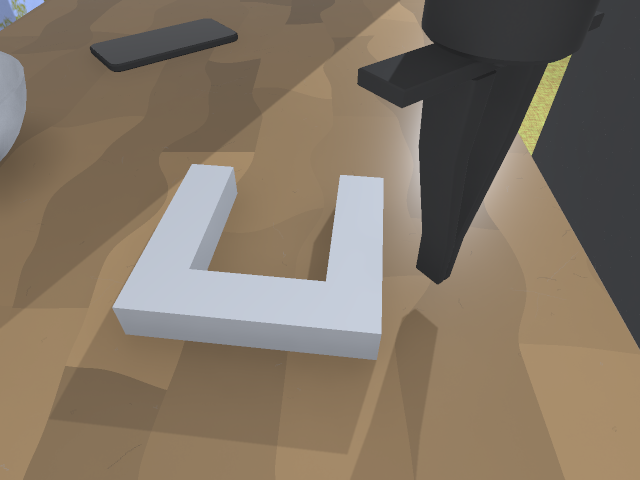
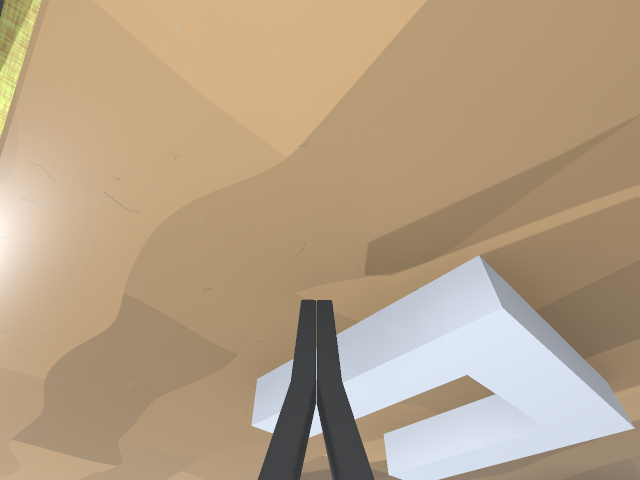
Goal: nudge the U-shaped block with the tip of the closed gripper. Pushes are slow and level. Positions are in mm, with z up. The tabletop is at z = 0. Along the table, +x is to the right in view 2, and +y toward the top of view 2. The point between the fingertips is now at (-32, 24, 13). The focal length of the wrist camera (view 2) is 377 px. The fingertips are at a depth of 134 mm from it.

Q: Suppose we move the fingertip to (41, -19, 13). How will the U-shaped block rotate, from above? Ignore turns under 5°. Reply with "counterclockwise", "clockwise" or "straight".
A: clockwise

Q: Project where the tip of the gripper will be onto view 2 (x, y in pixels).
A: (484, 373)

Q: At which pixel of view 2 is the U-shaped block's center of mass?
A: (458, 395)

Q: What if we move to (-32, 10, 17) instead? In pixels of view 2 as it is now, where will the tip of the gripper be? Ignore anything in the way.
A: (316, 345)

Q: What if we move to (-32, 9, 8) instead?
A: (315, 325)
